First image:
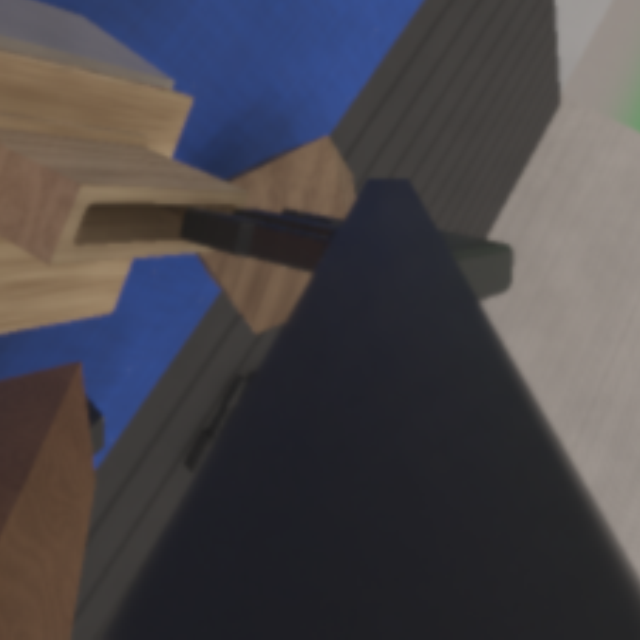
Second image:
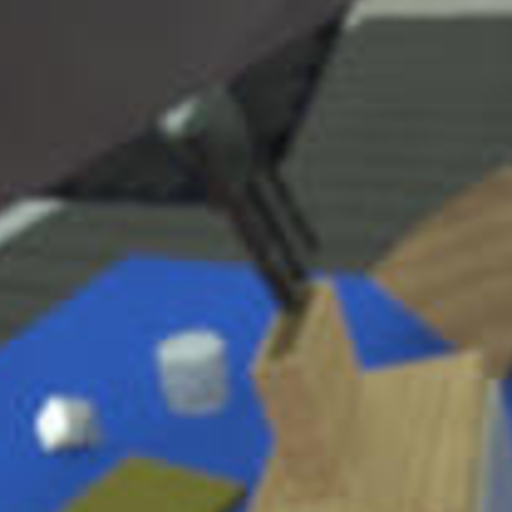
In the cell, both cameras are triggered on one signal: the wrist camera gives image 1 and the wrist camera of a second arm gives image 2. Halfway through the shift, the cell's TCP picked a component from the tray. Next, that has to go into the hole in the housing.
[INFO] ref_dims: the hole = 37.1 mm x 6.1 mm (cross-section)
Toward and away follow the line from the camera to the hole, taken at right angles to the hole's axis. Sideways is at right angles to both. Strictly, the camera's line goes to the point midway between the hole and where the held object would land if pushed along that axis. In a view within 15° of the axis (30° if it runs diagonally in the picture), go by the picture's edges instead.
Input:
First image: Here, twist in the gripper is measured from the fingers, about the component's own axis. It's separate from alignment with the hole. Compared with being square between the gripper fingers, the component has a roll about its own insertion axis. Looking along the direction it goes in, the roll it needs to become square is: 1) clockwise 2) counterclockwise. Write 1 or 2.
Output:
2
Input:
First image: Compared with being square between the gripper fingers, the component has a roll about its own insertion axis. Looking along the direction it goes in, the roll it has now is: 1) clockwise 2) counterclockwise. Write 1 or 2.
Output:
1
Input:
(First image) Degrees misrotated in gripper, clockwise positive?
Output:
+19.3°
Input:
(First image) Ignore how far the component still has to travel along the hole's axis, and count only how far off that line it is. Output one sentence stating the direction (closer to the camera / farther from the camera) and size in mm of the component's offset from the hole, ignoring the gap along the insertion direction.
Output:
The component is 18.0 mm farther from the camera.
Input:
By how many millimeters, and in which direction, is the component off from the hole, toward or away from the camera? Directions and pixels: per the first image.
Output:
18.0 mm away from the camera
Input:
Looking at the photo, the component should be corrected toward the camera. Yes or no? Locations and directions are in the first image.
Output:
Yes
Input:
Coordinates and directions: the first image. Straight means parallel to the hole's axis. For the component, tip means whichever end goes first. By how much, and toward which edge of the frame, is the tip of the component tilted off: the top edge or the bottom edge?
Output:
8.6° toward the bottom edge
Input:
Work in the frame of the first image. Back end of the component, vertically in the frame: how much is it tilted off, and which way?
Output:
8.6°, up
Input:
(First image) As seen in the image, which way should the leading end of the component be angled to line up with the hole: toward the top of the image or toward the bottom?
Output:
top
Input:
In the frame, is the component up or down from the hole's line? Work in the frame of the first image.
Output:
It's up from the line in the frame.
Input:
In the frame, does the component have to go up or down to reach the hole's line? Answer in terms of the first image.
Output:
It has to go down in the frame.
